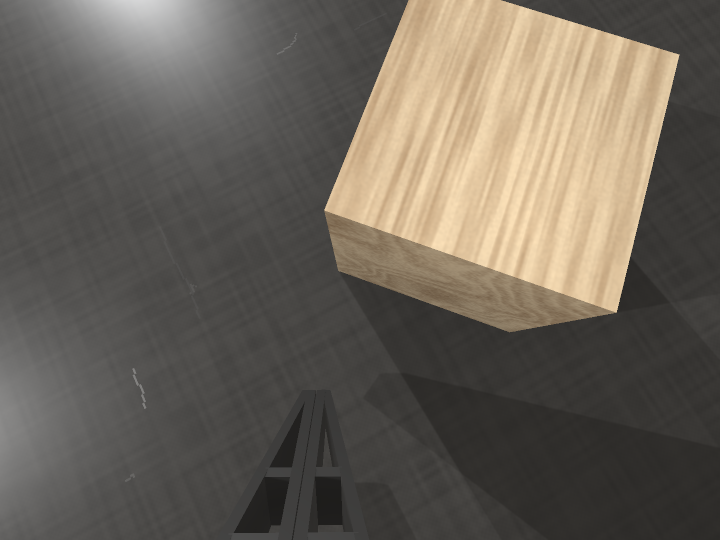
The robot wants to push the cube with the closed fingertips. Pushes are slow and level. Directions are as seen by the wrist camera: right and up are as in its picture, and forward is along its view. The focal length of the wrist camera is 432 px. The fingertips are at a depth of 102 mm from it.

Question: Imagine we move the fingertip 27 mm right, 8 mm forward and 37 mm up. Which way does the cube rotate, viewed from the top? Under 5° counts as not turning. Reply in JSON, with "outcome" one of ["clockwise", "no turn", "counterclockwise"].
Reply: {"outcome": "no turn"}
